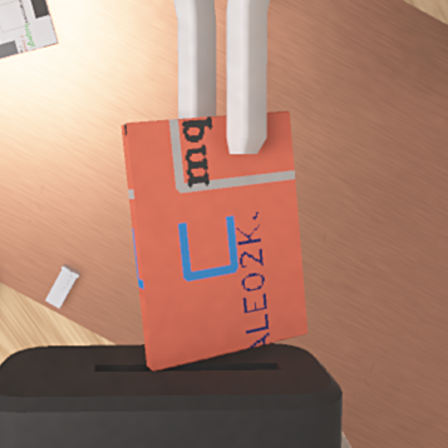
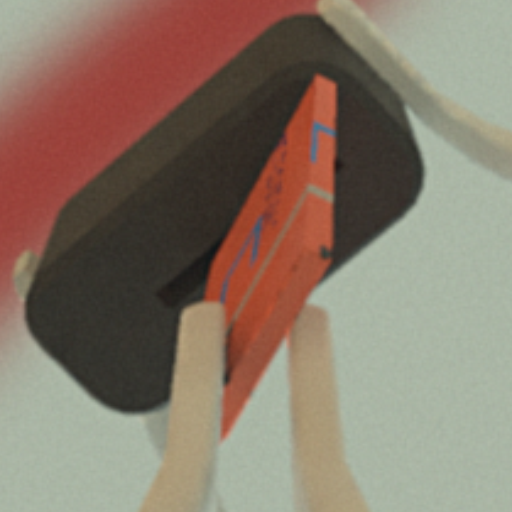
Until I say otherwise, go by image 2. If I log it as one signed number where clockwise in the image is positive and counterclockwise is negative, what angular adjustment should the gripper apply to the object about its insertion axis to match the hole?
22°

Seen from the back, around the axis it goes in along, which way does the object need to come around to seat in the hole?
Clockwise

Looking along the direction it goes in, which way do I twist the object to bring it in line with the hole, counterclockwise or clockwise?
Twist it 22° clockwise.

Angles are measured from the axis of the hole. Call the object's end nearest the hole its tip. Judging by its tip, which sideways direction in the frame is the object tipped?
Right

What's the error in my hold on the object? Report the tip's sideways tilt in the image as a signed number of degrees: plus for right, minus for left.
4°

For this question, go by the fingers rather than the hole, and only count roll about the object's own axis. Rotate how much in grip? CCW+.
+26°

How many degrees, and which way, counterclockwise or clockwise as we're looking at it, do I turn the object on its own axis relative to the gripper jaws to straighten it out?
26 degrees counterclockwise

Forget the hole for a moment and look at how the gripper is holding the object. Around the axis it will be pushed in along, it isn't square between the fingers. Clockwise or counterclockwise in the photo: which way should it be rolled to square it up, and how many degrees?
counterclockwise, 26 degrees

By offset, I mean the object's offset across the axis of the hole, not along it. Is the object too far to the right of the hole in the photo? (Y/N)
Y

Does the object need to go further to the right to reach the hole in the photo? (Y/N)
N

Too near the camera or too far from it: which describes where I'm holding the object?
Too near the camera.

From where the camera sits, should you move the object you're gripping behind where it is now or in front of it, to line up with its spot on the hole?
Behind

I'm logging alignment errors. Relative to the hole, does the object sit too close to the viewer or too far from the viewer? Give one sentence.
It sits too close to the viewer.

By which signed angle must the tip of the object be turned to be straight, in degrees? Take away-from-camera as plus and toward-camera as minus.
+3°
